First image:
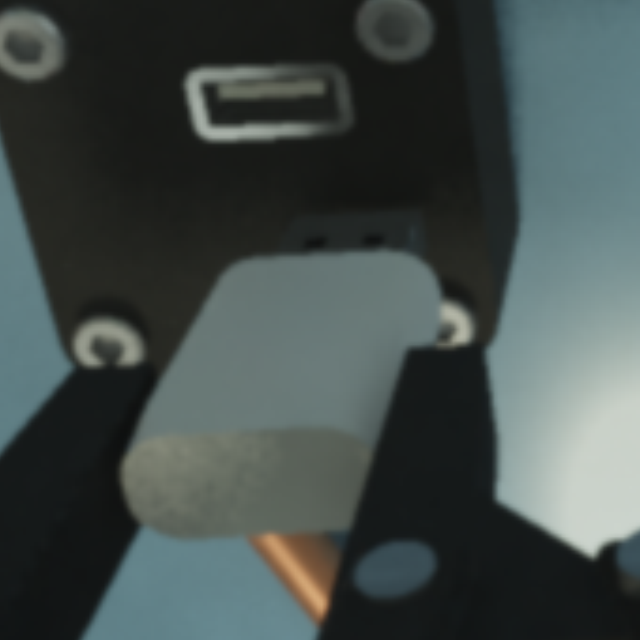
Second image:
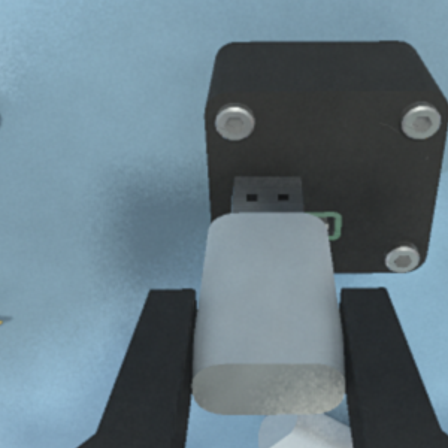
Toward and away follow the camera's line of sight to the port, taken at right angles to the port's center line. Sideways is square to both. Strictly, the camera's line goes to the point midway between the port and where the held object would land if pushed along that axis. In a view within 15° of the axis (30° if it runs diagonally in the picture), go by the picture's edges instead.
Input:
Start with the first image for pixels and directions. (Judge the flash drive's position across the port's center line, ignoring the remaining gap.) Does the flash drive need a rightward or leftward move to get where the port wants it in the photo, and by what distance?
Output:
Leftward, 12.8 mm
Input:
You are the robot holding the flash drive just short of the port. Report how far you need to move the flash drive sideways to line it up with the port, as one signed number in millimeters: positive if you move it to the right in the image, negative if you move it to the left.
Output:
-12.8 mm
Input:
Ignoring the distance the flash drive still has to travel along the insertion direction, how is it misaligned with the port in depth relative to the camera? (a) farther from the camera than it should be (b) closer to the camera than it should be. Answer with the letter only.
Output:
a
